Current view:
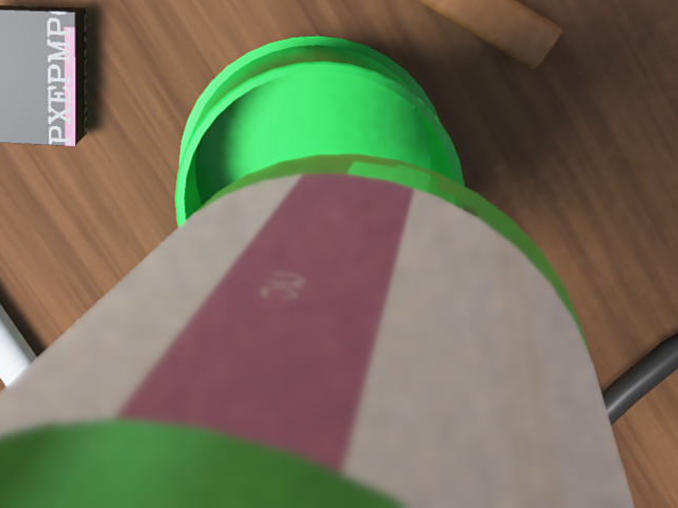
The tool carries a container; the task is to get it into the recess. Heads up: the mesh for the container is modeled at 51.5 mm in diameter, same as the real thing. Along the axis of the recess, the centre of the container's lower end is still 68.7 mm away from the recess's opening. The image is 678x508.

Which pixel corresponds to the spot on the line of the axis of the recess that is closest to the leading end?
(349, 378)
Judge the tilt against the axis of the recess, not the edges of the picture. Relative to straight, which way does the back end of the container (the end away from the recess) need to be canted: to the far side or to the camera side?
Far side
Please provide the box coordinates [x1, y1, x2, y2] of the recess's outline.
[185, 72, 455, 327]
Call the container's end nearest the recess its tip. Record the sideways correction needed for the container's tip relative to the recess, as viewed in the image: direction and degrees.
Left, 13°
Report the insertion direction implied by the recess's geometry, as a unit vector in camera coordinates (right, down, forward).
[0.10, -0.23, 0.97]
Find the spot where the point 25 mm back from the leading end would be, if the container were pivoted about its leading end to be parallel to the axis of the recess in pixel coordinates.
(378, 490)
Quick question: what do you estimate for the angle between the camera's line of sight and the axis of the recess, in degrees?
18°
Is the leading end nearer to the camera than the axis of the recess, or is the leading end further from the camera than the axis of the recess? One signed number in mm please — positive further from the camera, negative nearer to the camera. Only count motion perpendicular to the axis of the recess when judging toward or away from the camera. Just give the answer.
-3
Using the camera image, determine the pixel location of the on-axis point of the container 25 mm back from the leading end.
(315, 478)
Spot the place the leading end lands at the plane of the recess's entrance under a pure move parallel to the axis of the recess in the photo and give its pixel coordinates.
(319, 190)
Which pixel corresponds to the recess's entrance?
(317, 204)
